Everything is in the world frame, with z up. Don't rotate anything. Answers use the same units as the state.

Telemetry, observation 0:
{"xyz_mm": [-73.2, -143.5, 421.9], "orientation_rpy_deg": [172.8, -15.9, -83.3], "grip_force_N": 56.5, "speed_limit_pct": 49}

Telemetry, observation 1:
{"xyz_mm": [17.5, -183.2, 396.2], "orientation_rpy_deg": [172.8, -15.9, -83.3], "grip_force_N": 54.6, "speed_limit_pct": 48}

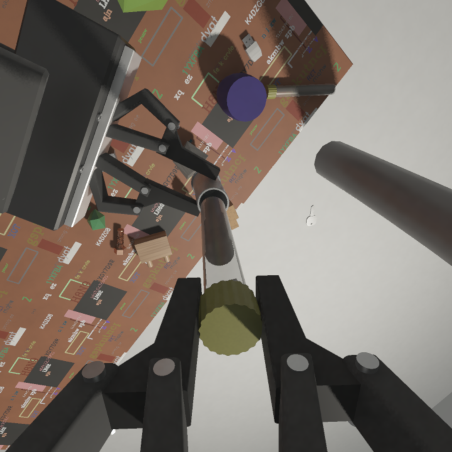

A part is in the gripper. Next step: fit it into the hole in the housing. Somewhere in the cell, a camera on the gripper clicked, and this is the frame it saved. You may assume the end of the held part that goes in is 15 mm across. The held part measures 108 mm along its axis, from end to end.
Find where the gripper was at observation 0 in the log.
[-73.2, -143.5, 421.9]
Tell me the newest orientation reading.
[172.8, -15.9, -83.3]
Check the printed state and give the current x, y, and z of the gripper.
[17.5, -183.2, 396.2]
